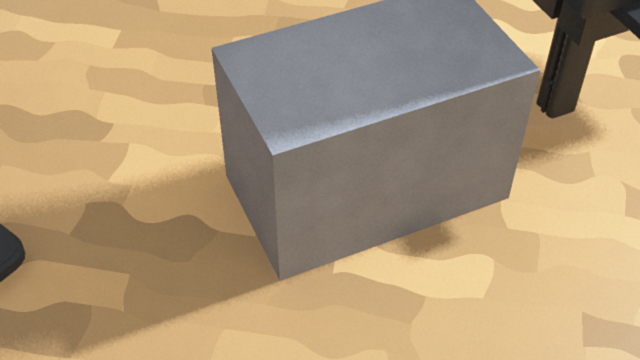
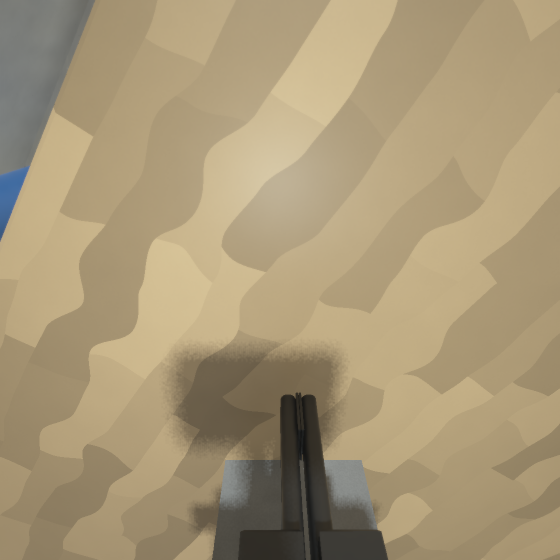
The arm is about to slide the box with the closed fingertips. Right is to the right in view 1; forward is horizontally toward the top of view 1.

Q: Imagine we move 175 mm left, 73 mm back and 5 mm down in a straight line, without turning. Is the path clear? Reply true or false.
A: false
